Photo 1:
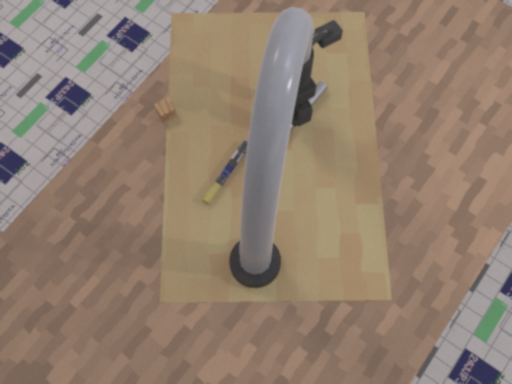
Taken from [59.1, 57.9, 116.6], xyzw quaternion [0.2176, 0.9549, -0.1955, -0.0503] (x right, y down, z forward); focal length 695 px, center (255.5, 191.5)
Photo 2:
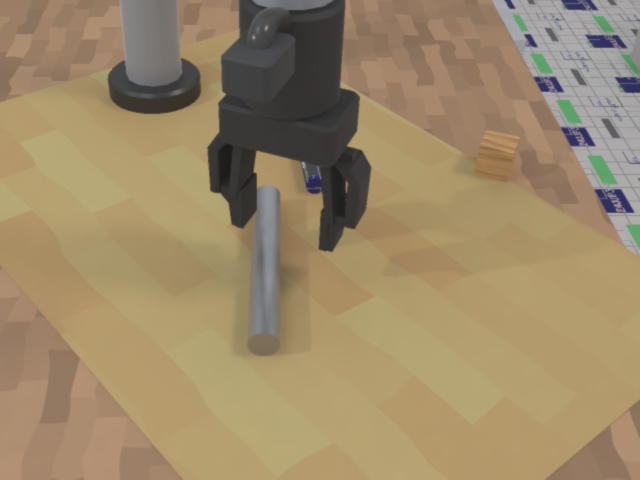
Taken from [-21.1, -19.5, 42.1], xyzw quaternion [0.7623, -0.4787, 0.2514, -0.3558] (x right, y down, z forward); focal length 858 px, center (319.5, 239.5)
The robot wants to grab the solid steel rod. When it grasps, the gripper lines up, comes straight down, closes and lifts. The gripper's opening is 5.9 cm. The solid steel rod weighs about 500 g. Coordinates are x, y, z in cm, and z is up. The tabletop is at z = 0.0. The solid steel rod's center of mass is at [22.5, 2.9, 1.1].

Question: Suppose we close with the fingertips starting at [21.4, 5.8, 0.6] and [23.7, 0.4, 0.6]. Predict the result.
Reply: It's held firmly, and lifts cleanly.
